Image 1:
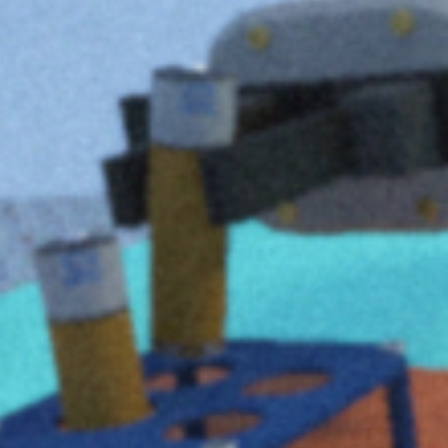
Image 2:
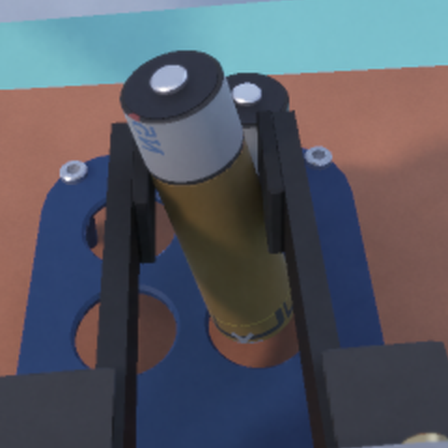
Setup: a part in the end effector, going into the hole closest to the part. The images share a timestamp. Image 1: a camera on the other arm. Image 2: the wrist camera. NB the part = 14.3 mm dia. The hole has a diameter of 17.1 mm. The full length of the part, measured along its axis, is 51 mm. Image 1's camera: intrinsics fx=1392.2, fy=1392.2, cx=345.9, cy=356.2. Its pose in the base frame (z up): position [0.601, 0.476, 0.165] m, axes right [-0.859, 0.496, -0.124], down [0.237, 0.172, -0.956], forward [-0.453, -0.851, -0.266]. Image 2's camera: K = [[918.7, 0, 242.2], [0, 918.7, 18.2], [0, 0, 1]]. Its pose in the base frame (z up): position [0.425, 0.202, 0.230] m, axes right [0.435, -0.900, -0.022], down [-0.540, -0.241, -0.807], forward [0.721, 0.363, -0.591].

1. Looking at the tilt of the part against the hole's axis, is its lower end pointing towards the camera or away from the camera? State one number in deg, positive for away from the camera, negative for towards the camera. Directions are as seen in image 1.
7

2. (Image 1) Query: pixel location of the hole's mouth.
(185, 374)

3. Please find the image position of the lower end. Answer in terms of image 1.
(187, 345)

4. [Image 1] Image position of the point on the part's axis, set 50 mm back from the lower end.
(193, 72)

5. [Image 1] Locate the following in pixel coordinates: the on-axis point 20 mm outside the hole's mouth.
(168, 268)

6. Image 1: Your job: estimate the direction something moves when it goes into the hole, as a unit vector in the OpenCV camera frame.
[0.12, 0.96, 0.27]

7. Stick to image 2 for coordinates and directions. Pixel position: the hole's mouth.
(258, 320)

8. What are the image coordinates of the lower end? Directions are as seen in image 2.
(254, 305)

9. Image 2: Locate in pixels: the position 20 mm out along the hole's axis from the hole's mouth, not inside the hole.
(257, 241)

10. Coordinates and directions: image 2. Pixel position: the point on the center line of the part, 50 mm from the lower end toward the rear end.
(170, 83)

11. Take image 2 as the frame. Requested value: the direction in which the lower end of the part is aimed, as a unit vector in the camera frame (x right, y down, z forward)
[0.23, 0.77, 0.59]

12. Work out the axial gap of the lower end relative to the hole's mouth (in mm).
5.2 mm

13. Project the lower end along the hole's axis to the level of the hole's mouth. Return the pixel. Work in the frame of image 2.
(254, 325)

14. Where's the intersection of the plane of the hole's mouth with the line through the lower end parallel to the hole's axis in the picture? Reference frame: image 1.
(191, 372)

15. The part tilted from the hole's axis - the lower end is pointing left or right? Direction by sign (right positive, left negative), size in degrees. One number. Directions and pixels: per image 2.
12

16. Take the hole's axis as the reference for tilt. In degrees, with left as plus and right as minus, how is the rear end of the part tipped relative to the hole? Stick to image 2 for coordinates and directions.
+12°
